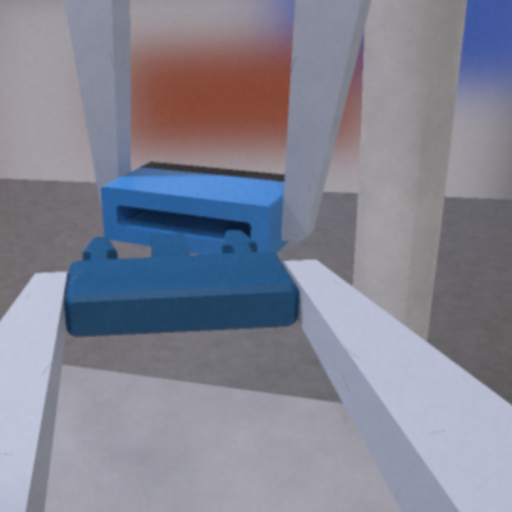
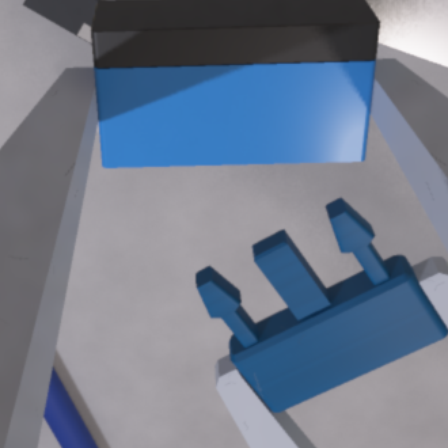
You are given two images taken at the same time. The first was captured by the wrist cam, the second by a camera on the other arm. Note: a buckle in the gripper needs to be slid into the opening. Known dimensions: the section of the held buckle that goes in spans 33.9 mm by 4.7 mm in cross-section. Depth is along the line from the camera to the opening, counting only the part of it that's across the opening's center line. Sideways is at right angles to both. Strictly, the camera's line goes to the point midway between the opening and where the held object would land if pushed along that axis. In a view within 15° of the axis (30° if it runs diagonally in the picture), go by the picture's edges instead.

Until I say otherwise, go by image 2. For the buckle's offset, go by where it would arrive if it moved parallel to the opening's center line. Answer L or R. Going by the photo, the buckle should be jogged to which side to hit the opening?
L
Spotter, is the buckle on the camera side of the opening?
Yes
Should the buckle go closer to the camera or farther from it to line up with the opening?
Farther
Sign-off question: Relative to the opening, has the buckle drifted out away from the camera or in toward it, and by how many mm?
In toward the camera, 2.3 mm
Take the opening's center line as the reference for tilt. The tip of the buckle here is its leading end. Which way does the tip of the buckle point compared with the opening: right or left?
Left
